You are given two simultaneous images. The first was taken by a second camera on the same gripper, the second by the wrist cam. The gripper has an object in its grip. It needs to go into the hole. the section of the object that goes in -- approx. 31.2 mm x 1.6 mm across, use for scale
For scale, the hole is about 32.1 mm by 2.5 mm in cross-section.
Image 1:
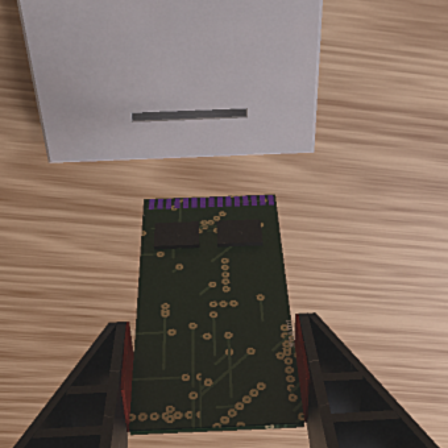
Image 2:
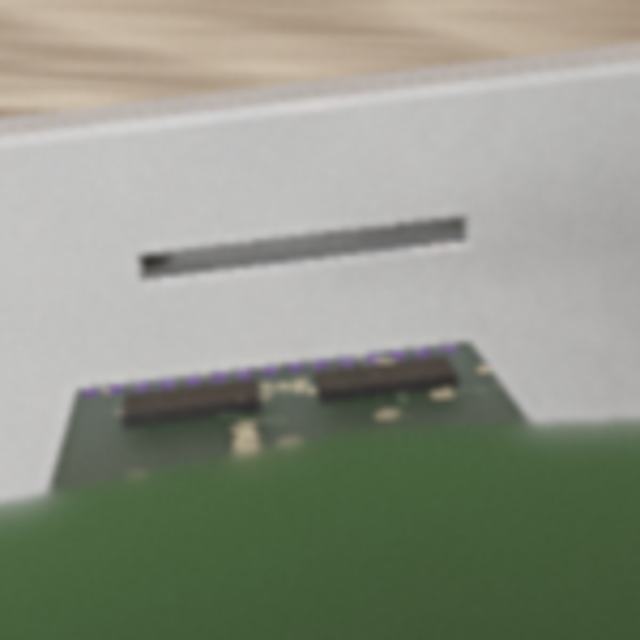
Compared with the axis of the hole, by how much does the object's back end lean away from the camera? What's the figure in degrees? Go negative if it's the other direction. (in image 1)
5
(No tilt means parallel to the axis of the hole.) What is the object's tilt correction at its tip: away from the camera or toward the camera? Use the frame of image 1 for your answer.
The tip needs 5° away from the camera.
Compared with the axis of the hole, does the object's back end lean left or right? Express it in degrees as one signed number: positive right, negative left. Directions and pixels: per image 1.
0
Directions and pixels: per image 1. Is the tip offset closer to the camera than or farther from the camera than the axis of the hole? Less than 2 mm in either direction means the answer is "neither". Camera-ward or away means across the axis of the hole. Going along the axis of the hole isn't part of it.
neither
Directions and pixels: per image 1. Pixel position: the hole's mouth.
(189, 115)
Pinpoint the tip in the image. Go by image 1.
(209, 198)
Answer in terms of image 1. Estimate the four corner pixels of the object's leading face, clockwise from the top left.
(143, 198), (275, 193), (275, 198), (144, 203)
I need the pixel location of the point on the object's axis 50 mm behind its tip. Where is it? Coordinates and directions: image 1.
(215, 366)
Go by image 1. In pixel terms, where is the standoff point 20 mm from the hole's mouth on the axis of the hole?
(189, 152)
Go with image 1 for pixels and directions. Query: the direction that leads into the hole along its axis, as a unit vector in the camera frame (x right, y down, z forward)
[-0.05, -0.62, 0.78]
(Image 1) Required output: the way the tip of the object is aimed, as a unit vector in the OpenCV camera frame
[-0.05, -0.69, 0.72]
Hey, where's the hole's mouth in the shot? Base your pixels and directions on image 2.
(305, 249)
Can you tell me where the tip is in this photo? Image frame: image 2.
(275, 374)
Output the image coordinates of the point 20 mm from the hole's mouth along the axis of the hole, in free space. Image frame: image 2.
(317, 298)
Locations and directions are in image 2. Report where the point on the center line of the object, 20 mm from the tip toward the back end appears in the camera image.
(285, 427)
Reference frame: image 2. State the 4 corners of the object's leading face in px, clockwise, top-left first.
(76, 388), (470, 340), (472, 360), (79, 408)
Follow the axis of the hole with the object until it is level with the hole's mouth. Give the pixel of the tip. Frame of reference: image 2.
(258, 258)
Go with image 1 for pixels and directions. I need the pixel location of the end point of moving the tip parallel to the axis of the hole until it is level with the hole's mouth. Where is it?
(206, 113)
